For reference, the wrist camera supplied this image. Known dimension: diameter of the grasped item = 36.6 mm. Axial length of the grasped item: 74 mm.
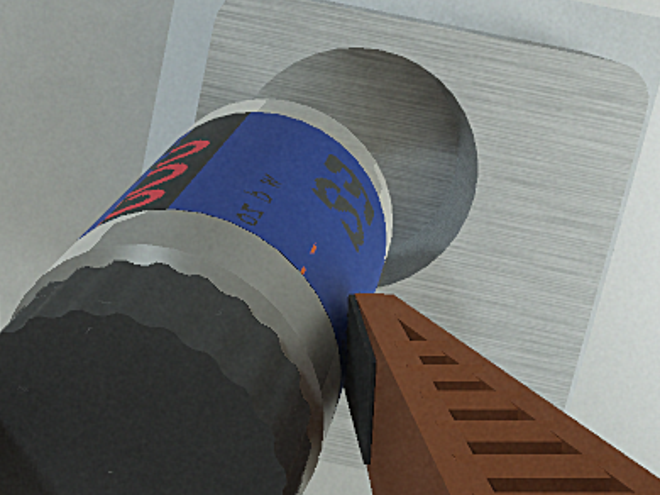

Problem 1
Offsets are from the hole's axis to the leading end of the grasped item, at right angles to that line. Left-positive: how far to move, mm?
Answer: -12.6 mm
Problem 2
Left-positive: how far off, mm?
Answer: 12.6 mm
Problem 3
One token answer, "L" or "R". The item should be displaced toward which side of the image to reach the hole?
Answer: R
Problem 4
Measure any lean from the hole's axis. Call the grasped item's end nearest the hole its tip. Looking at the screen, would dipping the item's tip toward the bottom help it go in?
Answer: Yes
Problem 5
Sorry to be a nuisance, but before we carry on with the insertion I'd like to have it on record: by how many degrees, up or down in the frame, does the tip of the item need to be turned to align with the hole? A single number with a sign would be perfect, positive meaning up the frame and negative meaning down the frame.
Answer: -8°
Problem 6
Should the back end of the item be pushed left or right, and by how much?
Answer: Right, 13°
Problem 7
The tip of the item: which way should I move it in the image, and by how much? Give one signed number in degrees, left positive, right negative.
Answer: 13°
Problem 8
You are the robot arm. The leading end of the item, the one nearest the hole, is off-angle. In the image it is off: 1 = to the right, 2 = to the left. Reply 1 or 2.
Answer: 1
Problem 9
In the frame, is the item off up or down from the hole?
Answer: down
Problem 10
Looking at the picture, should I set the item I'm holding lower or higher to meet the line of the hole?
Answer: higher
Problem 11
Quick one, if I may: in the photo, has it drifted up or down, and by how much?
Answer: Down, 4.2 mm
